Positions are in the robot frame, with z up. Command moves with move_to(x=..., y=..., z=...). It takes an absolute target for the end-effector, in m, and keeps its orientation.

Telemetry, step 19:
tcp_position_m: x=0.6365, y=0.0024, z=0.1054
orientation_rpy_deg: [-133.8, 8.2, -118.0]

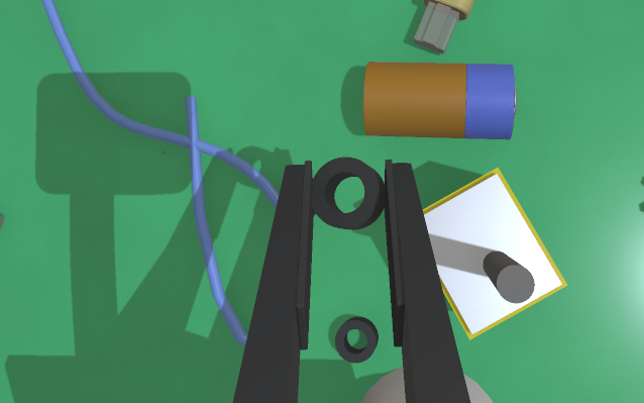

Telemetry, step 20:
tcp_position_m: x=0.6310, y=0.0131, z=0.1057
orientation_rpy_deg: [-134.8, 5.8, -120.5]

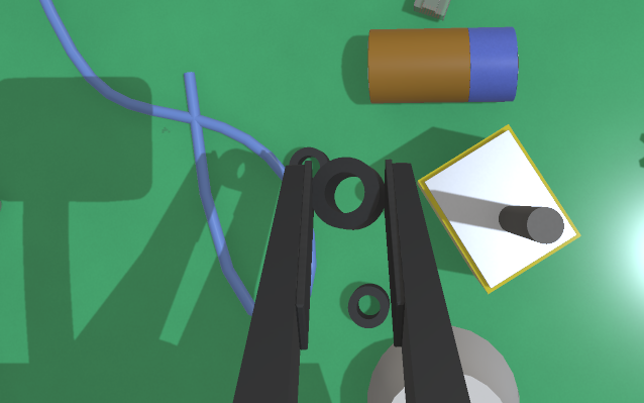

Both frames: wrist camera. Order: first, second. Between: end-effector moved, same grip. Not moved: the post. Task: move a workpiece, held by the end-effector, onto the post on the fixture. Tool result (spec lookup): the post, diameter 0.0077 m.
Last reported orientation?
[-134.8, 5.8, -120.5]
